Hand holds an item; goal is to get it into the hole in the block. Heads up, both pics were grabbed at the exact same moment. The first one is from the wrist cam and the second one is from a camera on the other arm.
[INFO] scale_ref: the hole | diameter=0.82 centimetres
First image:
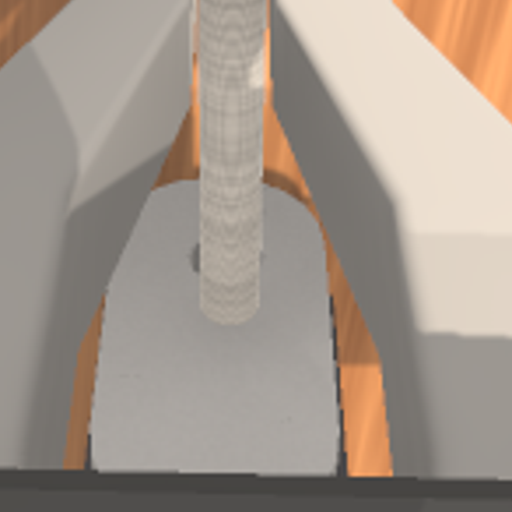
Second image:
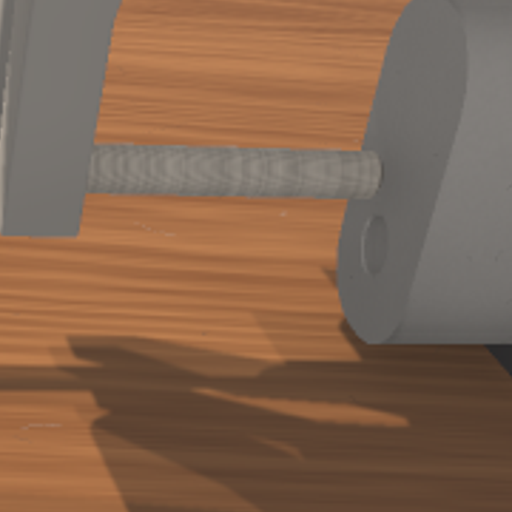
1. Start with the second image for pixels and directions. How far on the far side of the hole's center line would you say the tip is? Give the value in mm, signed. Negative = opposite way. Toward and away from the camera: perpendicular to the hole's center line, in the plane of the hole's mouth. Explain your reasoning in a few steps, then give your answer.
The second image: tip at [375, 175], hole at [374, 245]
The first image: tip at [229, 307], hole at [226, 255]
Let g be the gap along the axis, d the offset away from the second image's camera, and s the offset downward in the second image
s ≈ -9.5 mm
In the second image it looks 0.5 mm out along the axis: 0.9 g + 0.43 d + 0.01 s = 0.5
In the first image it looks 0.4 mm across the axis (right is positive): 0.92 d - 0.4 s = 0.4
Solving: g = 2.4 mm, d = -3.7 mm
=> -3.7
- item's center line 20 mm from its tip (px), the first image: [230, 162]
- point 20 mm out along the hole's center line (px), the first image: [227, 117]
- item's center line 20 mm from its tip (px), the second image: [240, 172]
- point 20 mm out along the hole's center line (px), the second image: [242, 243]
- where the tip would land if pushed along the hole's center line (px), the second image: [391, 175]
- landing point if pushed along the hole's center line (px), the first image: [229, 323]
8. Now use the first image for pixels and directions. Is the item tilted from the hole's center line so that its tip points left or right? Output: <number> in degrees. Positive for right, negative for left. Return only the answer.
0
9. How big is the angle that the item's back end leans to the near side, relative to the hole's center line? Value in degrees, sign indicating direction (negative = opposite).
0
